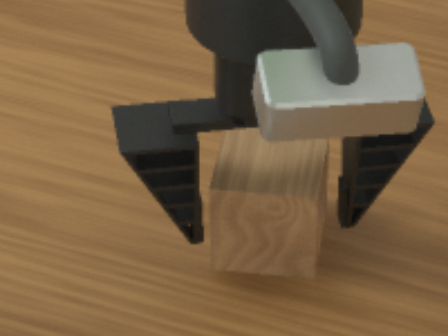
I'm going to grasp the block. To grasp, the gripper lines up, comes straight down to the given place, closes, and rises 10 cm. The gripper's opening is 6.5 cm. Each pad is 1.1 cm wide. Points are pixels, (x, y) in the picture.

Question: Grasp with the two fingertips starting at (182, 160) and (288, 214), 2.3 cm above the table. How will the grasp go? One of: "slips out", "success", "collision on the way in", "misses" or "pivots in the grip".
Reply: collision on the way in
